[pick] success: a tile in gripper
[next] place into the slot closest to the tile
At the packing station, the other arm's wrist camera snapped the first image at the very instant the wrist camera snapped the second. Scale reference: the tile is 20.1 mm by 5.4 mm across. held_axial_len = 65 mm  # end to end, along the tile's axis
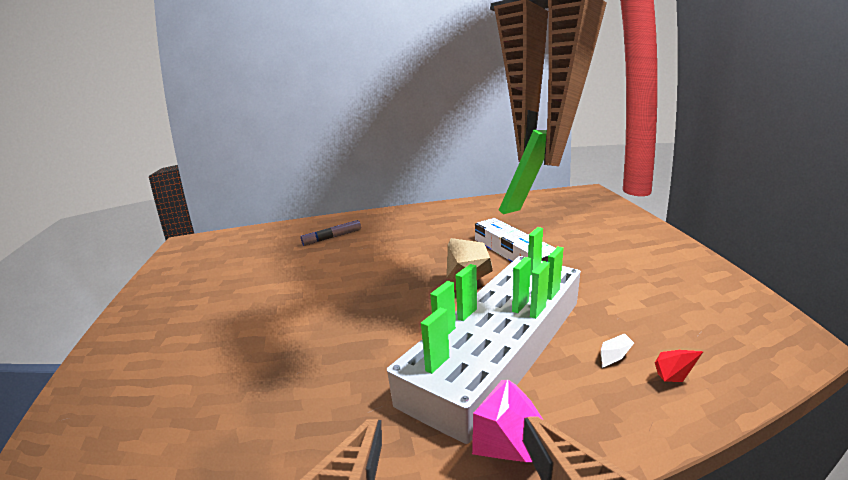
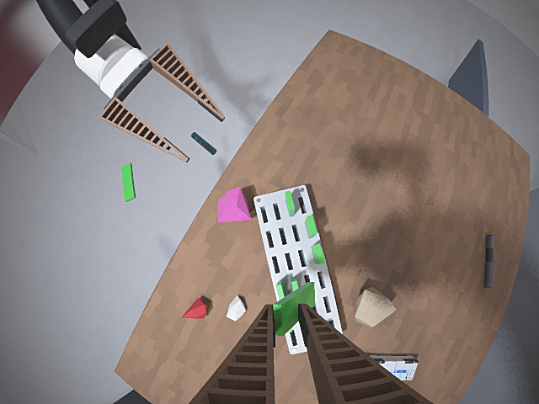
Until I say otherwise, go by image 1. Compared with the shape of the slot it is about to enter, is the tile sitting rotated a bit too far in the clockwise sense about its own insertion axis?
Yes

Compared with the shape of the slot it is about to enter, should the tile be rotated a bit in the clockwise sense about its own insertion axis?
No

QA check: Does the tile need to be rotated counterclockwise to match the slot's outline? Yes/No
Yes

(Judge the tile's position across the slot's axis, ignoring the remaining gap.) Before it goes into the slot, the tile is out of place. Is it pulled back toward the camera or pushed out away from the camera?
Pulled back

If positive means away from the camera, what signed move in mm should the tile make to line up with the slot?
+2 mm

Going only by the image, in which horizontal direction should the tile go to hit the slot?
Leftward

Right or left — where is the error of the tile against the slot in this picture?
Right

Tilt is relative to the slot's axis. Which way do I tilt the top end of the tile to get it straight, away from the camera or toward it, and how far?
Away from the camera, 10.2 degrees

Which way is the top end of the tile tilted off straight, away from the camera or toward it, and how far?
Toward the camera, 10.2 degrees

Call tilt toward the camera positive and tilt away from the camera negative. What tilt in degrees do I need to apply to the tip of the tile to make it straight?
+10.2°

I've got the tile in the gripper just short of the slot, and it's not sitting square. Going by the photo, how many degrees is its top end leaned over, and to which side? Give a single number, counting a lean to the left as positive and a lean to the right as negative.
-21.9°

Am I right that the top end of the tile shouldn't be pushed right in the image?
Yes
